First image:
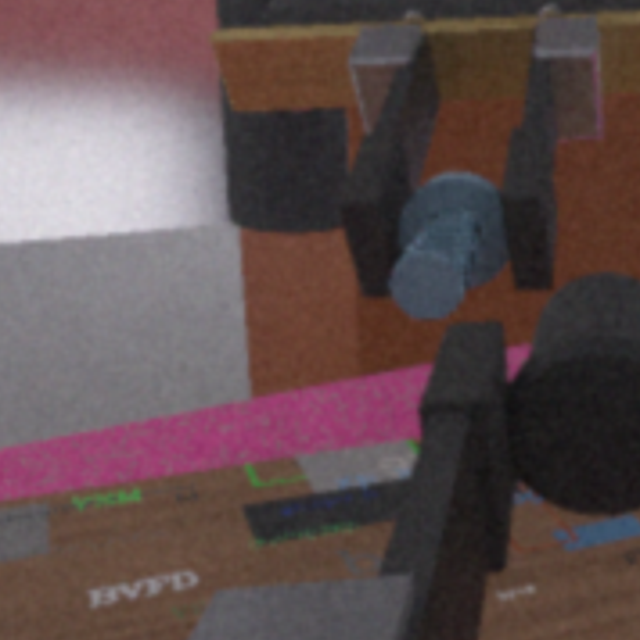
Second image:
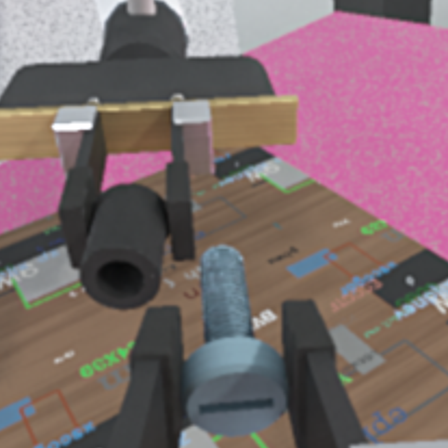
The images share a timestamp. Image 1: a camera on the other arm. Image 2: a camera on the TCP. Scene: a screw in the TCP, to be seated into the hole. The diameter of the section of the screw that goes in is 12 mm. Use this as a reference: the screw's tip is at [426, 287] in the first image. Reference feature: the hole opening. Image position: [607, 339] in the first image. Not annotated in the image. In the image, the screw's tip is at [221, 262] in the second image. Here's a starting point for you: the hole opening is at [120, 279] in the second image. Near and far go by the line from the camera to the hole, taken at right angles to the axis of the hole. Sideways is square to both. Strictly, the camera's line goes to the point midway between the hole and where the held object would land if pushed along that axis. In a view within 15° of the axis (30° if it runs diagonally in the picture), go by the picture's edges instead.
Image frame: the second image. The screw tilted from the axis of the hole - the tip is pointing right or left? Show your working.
Tip at [221, 262]
30 mm back along its center line: [229, 340]
If it were straight, that would be at [223, 337]
The difference has a component of 6.8 px right
At about 4.31 px/mm, that's 6.8 / 4.31 = 1.6 mm
Its rear end leans asin(1.6 / 30) = 3° that way, so its tip points left
=> left

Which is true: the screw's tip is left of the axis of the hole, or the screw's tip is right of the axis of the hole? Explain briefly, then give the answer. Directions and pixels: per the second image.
Tip at [221, 262], hole at [120, 279]
Gap along the axis ≈ 5.8 mm
Pushed straight in, it lands at [220, 250]
Its miss has a component of 97.6 px right
Scale that way ≈ 3.62 px/mm
Offset = 97.6 / 3.62 = 27.0 mm
=> right

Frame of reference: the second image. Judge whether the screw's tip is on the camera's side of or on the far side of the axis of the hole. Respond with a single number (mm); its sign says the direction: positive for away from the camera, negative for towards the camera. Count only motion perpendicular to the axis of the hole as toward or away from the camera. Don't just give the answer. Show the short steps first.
The second image: tip at [221, 262], hole at [120, 279]
The first image: tip at [426, 287], hole at [607, 339]
Let g be the gap along the axis, d the offset away from the second image's camera, and s the offset to the right in the second image
s ≈ 27.0 mm
In the second image it looks -9.7 mm out along the axis: 0.6 g + 0.79 d - 0.1 s = -9.7
In the first image it looks 6.6 mm out along the axis: 0.34 g - 0.9 d - 0.27 s = 6.6
Solving: g = 5.8 mm, d = -13.3 mm
=> -13.3
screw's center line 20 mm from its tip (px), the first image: [442, 258]
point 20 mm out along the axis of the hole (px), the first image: [609, 302]
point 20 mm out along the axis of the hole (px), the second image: [111, 326]
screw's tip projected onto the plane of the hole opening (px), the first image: [419, 297]
